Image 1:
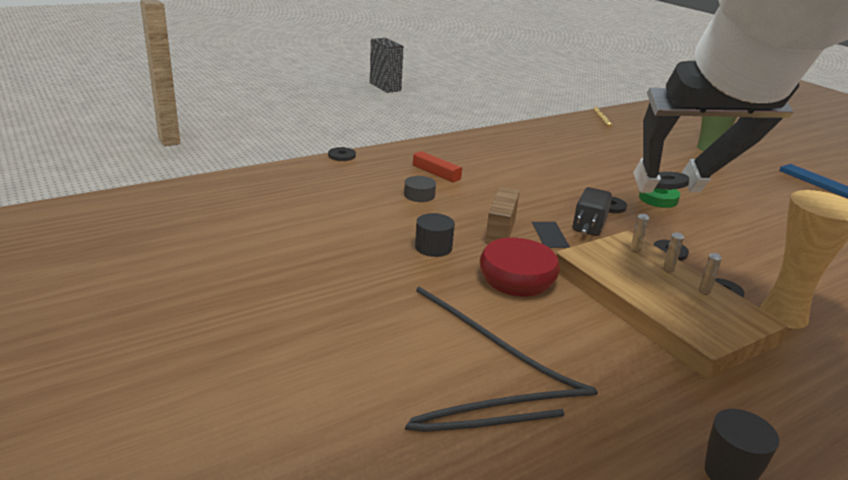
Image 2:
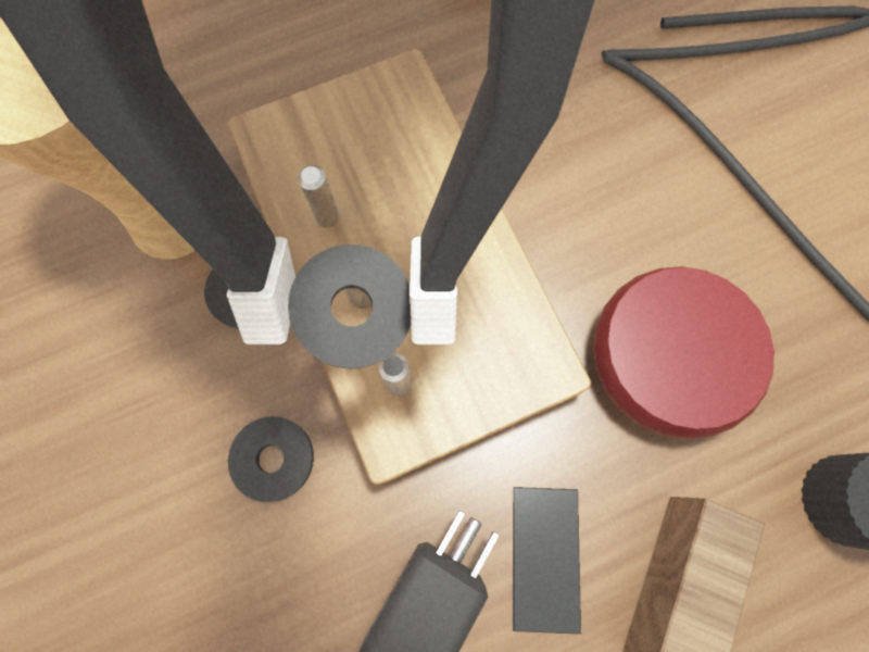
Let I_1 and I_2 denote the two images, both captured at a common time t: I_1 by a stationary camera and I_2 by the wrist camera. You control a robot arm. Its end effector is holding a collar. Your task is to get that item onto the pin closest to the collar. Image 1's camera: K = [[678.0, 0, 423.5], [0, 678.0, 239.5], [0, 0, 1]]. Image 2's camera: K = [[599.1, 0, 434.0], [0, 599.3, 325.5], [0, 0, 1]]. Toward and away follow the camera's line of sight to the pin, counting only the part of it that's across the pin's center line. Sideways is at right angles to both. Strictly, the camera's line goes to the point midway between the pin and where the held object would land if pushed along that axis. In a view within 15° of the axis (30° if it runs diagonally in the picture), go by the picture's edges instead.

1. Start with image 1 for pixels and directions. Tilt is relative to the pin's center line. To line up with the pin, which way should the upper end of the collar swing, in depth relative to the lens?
Toward the lens
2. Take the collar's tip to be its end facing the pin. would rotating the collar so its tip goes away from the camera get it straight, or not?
yes
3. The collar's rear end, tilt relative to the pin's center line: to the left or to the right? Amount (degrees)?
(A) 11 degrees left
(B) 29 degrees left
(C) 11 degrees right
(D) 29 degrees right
A
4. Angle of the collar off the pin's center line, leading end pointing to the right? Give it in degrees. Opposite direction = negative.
+11
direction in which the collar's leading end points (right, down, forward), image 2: [-0.14, 0.12, 0.98]
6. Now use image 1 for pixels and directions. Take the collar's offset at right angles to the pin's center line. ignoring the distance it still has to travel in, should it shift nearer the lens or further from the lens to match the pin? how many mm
further from the lens, 3.2 mm
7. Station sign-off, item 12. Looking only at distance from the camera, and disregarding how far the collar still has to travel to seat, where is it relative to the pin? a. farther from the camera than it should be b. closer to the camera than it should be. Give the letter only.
b
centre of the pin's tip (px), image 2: (393, 366)
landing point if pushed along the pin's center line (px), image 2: (366, 338)
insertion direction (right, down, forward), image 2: [0.00, 0.25, 0.97]
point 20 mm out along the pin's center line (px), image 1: (649, 192)
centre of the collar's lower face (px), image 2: (351, 308)
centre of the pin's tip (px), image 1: (644, 215)
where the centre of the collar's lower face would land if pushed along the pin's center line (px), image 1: (658, 220)
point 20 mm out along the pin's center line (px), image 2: (388, 352)
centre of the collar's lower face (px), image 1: (668, 183)
